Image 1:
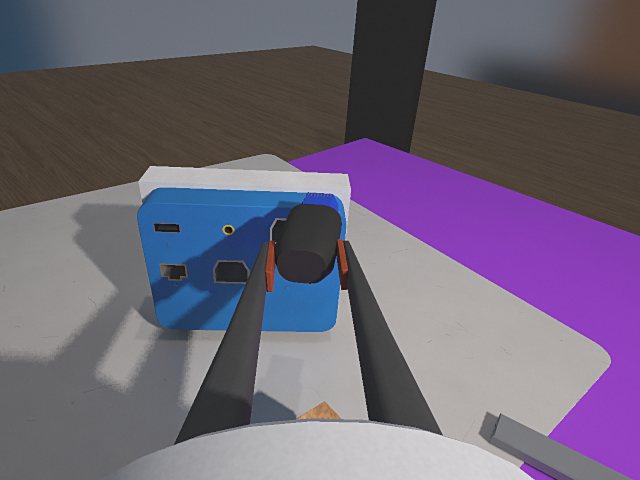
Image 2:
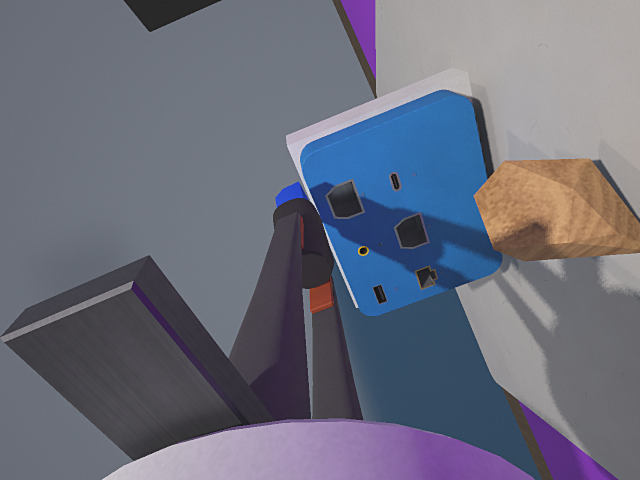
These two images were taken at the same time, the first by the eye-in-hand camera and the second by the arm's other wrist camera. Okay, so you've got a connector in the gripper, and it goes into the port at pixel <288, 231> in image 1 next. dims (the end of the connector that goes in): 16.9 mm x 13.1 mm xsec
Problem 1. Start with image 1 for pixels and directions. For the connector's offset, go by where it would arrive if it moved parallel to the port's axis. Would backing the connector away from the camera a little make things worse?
No
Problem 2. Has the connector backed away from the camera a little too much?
No
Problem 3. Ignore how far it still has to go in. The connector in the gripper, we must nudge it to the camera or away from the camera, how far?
Away from the camera, 21 mm.
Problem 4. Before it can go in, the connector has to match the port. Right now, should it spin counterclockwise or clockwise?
clockwise
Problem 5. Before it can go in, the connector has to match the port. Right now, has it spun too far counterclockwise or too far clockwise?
counterclockwise
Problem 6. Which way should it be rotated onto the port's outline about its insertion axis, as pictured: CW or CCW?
CW
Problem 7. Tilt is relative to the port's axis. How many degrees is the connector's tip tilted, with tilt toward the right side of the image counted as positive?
10.2°
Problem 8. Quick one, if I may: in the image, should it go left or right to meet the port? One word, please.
left
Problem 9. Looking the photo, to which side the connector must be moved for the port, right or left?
Left
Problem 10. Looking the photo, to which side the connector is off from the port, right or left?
Right
